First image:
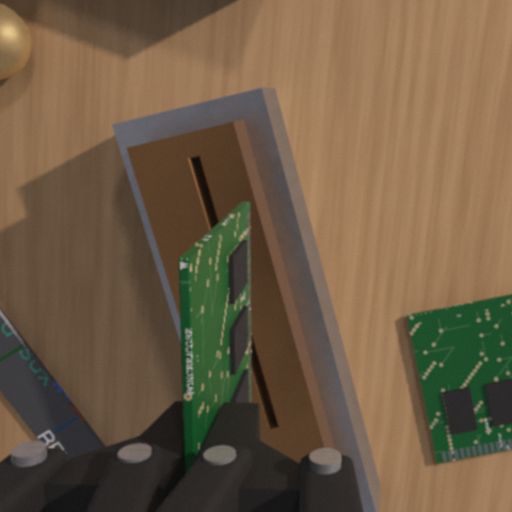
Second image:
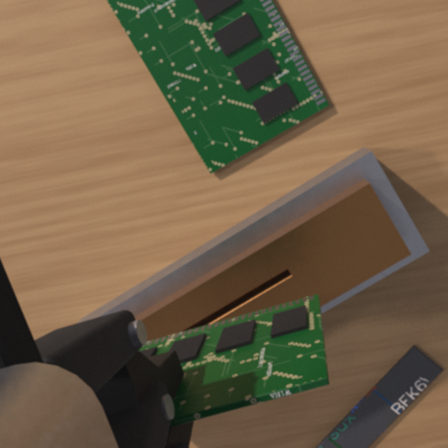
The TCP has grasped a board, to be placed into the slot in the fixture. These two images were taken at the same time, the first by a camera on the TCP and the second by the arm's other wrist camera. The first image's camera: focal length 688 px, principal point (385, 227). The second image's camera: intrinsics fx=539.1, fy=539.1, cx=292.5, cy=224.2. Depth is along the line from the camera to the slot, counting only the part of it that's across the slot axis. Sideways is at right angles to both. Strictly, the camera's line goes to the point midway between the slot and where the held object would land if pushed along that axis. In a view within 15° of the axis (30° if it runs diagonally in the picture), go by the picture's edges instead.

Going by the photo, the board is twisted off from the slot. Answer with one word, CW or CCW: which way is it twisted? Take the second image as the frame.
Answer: CW
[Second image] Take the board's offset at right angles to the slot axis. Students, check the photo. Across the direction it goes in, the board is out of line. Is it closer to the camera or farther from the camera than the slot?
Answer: Closer
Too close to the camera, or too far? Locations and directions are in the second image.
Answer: Too close.
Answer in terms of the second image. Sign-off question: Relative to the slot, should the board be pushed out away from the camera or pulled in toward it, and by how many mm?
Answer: Out away from the camera, 10.8 mm
